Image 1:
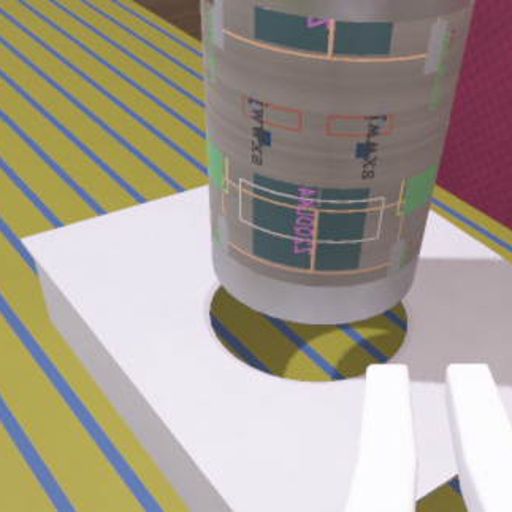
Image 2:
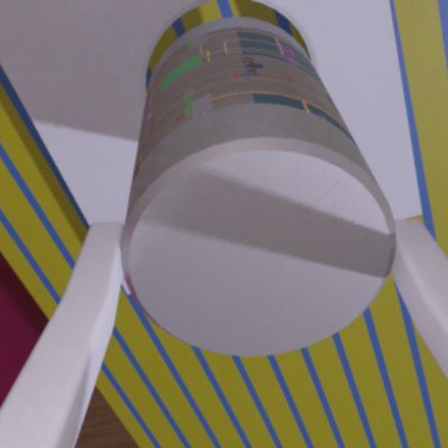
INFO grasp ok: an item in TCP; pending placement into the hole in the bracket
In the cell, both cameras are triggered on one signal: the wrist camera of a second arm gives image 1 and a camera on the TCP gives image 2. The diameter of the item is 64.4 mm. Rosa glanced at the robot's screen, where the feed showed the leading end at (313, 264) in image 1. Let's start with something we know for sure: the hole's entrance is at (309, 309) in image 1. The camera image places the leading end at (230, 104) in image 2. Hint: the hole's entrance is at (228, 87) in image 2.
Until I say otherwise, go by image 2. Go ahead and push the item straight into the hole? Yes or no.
Yes. It's lined up and straight, so slide it straight in.

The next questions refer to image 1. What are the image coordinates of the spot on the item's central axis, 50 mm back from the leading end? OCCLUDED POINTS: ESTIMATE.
(327, 107)

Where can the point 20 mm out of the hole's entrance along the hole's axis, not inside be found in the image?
(314, 260)

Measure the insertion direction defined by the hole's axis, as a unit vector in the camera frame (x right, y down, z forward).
[-0.08, 0.69, 0.71]

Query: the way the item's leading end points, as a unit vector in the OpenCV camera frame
[-0.07, 0.70, 0.71]

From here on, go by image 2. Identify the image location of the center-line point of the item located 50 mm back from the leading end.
(240, 165)

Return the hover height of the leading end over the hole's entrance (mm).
19 mm

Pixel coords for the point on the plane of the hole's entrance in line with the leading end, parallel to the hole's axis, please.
(228, 86)

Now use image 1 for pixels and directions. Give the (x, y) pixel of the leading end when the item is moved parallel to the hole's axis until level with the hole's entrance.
(309, 310)
